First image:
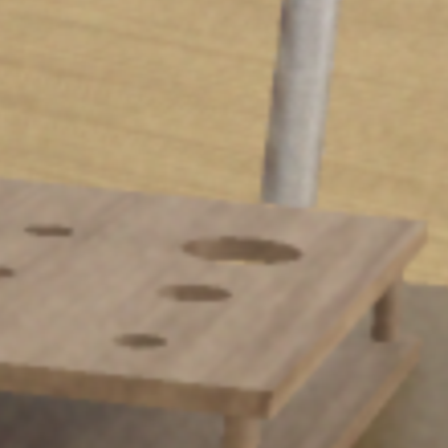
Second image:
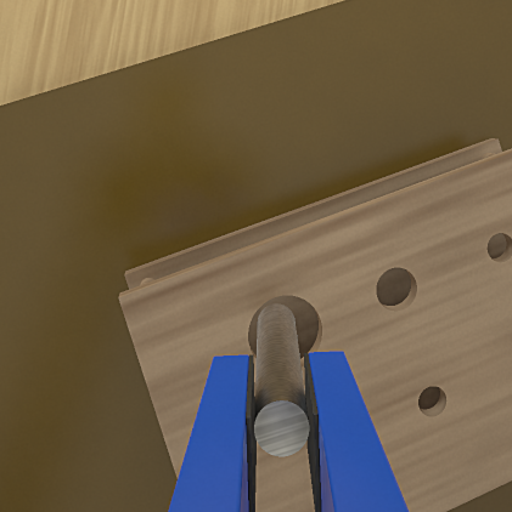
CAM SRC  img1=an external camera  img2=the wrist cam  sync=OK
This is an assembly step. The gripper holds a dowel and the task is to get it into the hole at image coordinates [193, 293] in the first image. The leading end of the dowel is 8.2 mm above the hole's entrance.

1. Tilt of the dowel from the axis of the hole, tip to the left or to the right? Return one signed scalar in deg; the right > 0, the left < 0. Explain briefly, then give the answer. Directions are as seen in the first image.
Tip at (287, 204)
30 mm back along its center line: (308, 22)
If it were straight, that would be at (296, 23)
The difference has a component of 13.0 px to the right
At about 6.13 px/mm, that's 13.0 / 6.13 = 2.1 mm
Its back end leans asin(2.1 / 30) = 4° that way, so its tip points to the left
Answer: -4
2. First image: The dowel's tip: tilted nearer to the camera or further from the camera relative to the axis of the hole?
nearer
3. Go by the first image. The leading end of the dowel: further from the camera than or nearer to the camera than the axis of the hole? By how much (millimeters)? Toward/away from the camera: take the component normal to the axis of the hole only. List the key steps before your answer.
The first image: tip at (287, 204), hole at (193, 293)
The second image: tip at (276, 322), hole at (396, 289)
Let g be the gap along the axis, d the offset away from the first image's camera, and s the offset to the right in the first image
s ≈ 14.4 mm
In the first image it looks 15.4 mm out along the axis: 0.97 g + 0.23 d = 15.4
In the second image it looks 26.0 mm across the axis (down is positive): 0.94 d - 0.33 s = 26.0
Solving: g = 8.1 mm, d = 32.7 mm
Answer: 32.7 mm further
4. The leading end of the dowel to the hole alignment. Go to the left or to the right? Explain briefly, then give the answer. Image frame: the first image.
Tip at (287, 204), hole at (193, 293)
Gap along the axis ≈ 8.2 mm
Pushed straight in, it lands at (285, 252)
Its miss has a component of 89.6 px to the right
Scale that way ≈ 6.22 px/mm
Offset = 89.6 / 6.22 = 14.4 mm
Answer: left
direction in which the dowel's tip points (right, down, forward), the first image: [-0.13, 0.98, 0.16]
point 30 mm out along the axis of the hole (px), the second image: (444, 329)
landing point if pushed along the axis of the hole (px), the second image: (271, 311)
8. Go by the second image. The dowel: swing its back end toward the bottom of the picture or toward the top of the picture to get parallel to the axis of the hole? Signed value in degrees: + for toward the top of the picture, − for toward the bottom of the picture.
0
